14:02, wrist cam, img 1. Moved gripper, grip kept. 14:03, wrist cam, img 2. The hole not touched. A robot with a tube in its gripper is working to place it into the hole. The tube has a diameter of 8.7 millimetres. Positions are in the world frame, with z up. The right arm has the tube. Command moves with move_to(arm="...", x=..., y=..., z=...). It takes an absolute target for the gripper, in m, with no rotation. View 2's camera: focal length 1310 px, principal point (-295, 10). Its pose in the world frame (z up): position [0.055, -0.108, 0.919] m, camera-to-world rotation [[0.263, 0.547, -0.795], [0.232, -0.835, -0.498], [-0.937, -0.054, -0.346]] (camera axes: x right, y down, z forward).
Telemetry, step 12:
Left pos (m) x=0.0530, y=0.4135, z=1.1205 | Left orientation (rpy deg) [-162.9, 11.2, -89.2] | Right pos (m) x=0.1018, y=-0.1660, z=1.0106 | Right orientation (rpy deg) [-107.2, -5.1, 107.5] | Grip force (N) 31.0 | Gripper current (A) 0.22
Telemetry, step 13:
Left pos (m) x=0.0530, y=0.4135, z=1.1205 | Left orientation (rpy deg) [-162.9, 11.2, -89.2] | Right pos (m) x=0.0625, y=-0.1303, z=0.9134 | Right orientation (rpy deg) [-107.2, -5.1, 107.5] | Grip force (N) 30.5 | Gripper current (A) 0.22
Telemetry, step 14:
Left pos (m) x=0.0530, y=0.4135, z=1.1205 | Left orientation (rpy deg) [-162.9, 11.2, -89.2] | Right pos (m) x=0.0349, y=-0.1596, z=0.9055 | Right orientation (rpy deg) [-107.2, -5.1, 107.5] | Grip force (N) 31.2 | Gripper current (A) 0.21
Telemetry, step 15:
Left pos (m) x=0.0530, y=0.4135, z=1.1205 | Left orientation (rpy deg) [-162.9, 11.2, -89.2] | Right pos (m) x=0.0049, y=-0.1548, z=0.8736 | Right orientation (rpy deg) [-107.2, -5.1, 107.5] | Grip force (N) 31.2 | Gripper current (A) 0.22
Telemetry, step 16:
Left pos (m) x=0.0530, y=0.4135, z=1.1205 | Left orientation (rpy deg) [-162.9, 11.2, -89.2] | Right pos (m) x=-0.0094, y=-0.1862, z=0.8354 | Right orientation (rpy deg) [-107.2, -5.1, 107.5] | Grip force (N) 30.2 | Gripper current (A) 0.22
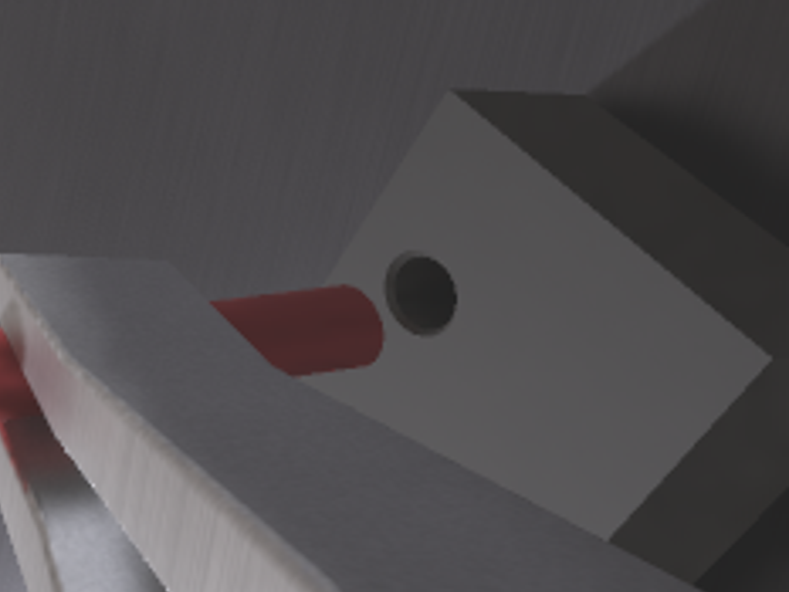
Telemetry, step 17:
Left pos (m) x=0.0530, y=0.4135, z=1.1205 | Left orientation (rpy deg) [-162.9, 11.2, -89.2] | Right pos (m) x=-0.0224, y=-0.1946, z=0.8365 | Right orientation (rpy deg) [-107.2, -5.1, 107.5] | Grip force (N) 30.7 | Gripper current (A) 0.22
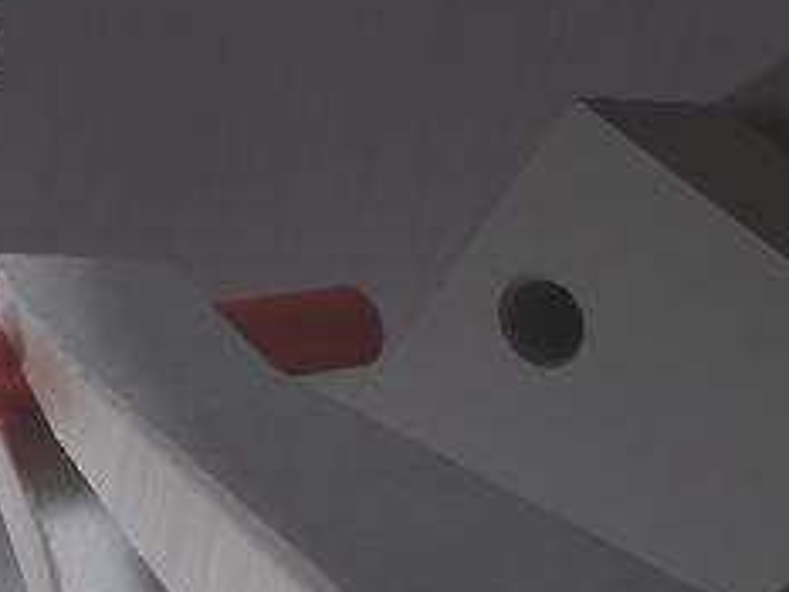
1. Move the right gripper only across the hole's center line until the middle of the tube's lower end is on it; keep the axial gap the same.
move_to(arm="right", x=-0.0231, y=-0.1956, z=0.8365)

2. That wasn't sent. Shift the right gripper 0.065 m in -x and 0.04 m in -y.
move_to(arm="right", x=-0.0874, y=-0.2346, z=0.8365)
